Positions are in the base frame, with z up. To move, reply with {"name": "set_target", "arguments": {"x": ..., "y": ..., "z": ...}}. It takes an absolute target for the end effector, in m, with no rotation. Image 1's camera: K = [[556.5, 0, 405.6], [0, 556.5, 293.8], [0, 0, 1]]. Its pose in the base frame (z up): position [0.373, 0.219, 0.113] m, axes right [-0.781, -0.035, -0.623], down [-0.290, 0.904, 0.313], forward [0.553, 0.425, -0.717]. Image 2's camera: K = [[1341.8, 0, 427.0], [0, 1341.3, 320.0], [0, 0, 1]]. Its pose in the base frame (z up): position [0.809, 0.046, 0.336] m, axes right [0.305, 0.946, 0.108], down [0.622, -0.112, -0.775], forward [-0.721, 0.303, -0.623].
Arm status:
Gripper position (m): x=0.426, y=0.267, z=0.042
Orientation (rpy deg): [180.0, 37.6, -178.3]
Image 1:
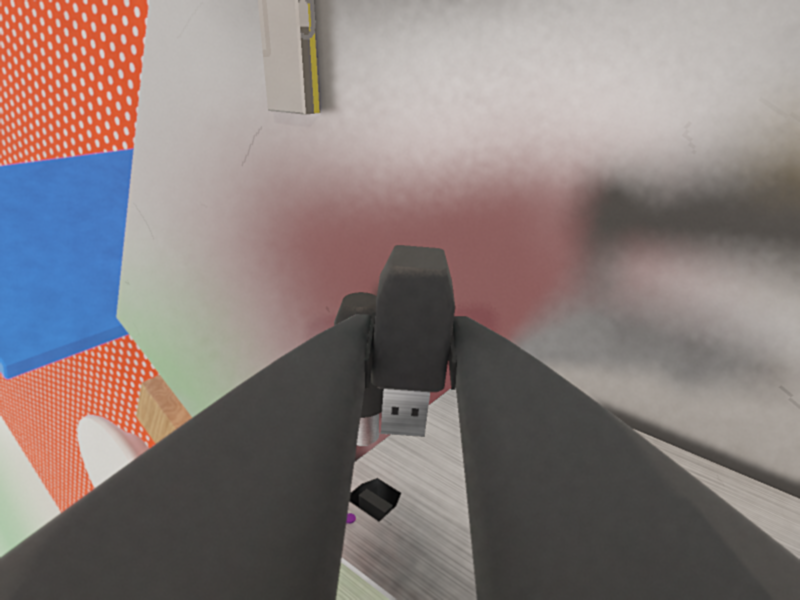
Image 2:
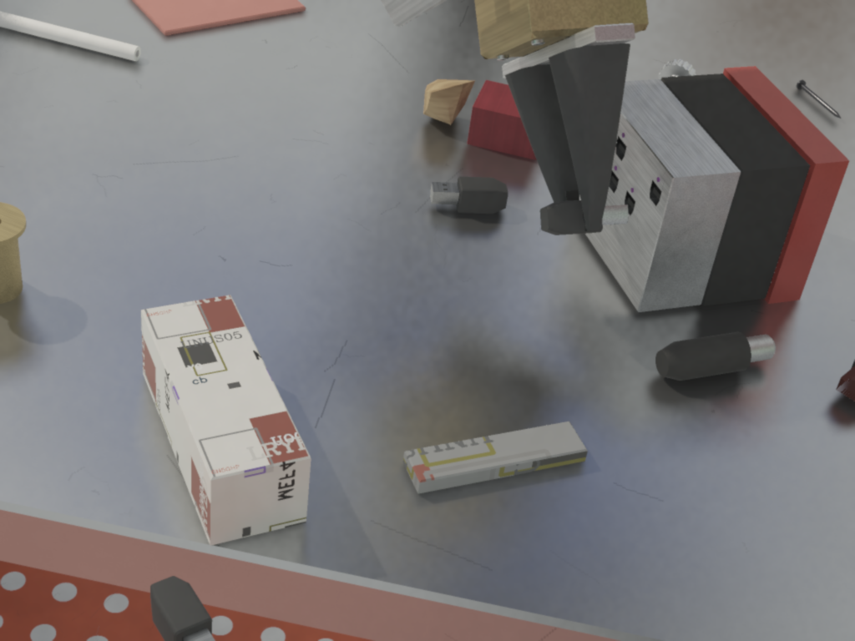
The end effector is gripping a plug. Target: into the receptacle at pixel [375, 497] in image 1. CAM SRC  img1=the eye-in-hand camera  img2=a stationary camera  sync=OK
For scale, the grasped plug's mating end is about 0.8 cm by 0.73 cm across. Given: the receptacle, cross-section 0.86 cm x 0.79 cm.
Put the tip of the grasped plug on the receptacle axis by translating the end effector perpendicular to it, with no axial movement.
{"name": "set_target", "arguments": {"x": 0.425, "y": 0.267, "z": 0.050}}
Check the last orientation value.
[180.0, 37.6, -178.3]
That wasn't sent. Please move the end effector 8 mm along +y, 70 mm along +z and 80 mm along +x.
{"name": "set_target", "arguments": {"x": 0.506, "y": 0.275, "z": 0.112}}
